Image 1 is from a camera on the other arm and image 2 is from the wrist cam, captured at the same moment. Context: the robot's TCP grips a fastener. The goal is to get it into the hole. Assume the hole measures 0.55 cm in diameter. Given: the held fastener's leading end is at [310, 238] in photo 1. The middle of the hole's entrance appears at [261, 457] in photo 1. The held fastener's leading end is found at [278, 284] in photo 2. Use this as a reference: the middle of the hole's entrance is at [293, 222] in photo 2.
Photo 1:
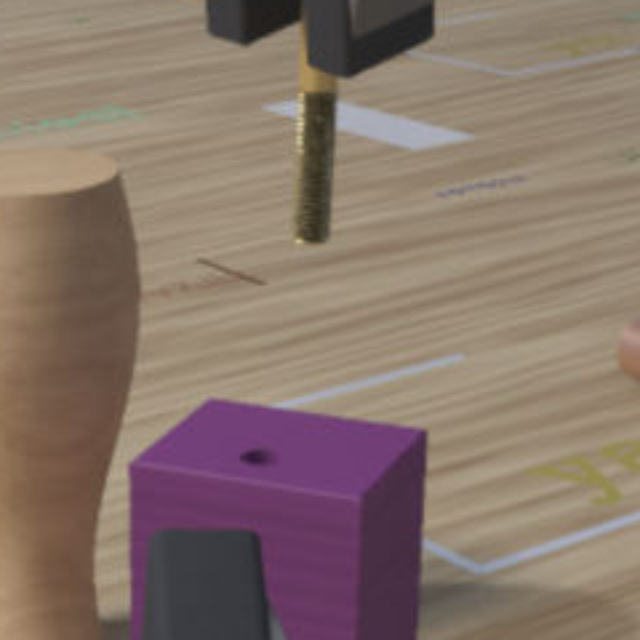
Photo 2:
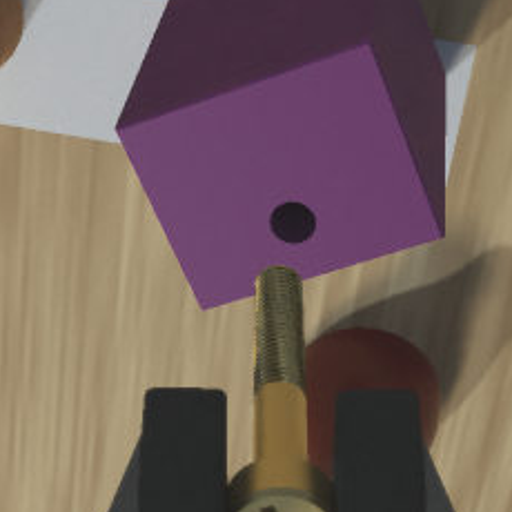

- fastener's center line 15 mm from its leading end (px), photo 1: [316, 122]
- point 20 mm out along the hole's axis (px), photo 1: [263, 308]
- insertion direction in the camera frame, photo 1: [0.03, 0.90, 0.43]
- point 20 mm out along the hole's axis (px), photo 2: [277, 308]
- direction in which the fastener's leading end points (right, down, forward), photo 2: [0.00, -0.63, 0.77]
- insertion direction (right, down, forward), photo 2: [0.10, -0.58, 0.81]
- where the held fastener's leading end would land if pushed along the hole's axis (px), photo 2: [300, 166]
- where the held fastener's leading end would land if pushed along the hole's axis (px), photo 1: [305, 444]
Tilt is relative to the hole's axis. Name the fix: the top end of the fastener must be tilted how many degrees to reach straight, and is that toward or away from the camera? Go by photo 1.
6 degrees away from the camera
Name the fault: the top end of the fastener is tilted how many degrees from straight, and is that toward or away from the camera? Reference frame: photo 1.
6 degrees toward the camera
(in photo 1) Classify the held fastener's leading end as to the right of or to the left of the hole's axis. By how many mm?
5.6 mm right
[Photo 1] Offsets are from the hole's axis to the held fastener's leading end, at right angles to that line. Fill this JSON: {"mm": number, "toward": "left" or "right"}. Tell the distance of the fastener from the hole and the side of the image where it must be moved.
{"mm": 5.6, "toward": "left"}
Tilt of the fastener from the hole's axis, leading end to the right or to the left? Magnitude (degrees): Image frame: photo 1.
1° left
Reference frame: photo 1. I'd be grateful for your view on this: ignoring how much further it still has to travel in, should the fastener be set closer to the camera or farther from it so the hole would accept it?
closer
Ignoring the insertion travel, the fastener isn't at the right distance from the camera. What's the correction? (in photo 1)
Bring it closer to the camera.
